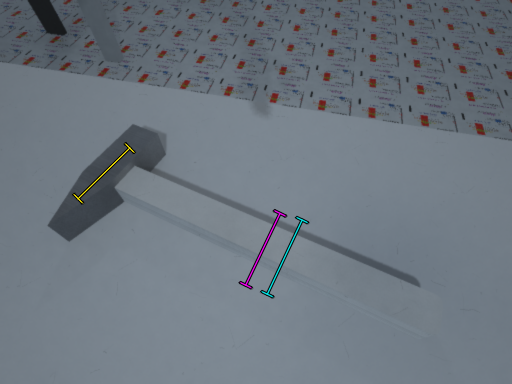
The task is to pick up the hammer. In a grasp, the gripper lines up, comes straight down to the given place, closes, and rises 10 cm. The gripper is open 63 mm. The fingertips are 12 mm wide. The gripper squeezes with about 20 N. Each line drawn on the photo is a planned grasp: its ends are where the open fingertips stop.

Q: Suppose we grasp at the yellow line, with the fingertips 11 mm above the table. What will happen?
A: A finger hits the hammer on the way in.
